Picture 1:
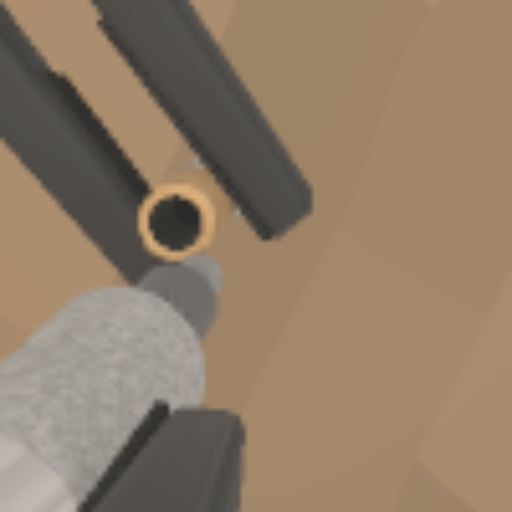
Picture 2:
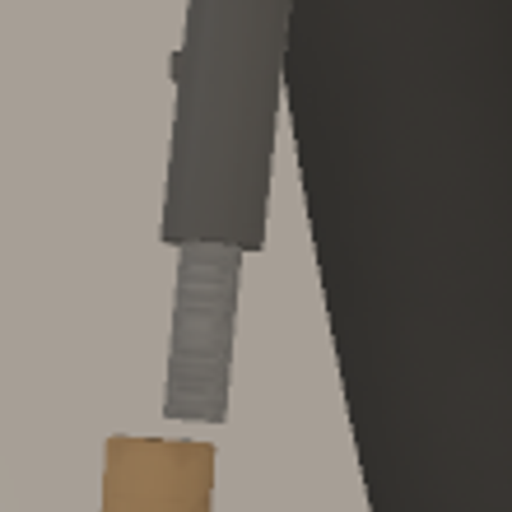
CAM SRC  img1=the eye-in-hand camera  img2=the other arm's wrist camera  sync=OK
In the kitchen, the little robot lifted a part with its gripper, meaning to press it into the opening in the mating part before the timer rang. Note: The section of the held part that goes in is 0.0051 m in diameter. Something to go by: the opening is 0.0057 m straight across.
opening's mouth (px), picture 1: (175, 223)
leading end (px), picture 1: (200, 275)
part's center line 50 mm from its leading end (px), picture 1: (94, 401)
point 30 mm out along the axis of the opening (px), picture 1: (118, 274)
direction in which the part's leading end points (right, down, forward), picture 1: [0.08, -0.25, 0.97]
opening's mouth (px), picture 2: (161, 439)
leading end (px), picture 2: (194, 421)
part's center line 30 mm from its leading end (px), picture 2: (232, 56)
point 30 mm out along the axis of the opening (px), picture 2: (194, 56)
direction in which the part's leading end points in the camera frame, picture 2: [-0.09, 0.99, 0.04]
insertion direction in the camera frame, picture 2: [-0.08, 1.00, 0.04]
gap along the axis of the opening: 1.6 mm
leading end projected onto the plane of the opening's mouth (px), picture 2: (192, 440)
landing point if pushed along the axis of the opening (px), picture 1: (202, 273)

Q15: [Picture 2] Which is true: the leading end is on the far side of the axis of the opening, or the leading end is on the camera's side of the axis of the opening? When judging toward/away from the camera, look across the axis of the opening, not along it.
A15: far side

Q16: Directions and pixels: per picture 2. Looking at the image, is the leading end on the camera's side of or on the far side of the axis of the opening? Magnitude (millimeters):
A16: far side, 5.6 mm

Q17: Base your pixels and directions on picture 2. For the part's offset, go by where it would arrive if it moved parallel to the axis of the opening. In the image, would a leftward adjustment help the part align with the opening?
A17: Yes

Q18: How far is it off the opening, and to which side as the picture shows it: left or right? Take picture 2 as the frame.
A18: 2.5 mm to the right

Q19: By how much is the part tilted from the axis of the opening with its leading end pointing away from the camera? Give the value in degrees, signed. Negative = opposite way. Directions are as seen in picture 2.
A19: 0
